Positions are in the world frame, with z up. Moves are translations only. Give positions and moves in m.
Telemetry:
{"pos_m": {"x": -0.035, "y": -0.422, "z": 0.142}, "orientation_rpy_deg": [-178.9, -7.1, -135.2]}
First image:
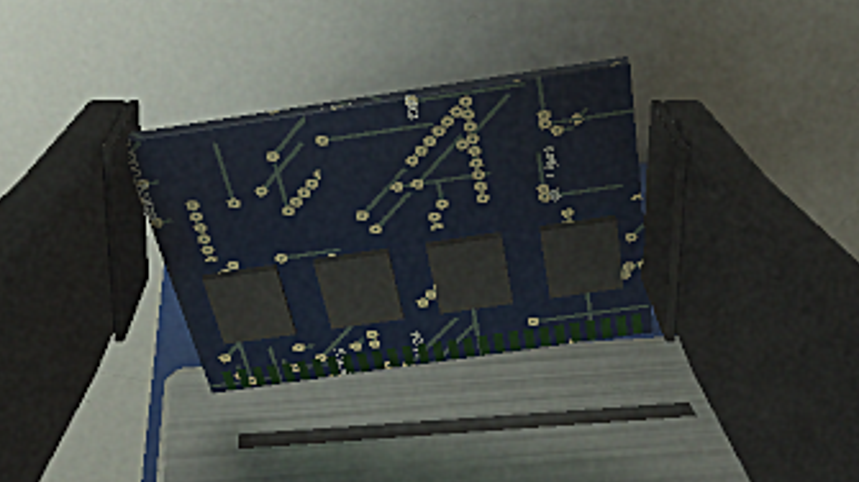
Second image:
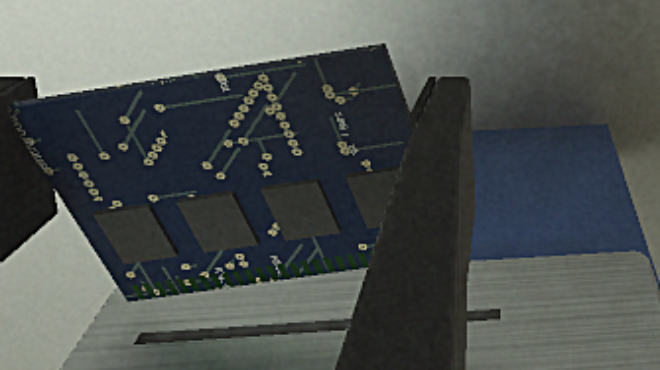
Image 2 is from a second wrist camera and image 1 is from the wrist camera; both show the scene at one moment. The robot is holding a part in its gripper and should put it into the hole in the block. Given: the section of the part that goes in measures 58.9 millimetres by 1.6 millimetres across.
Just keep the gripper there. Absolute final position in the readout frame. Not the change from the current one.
{"x": -0.035, "y": -0.422, "z": 0.142}
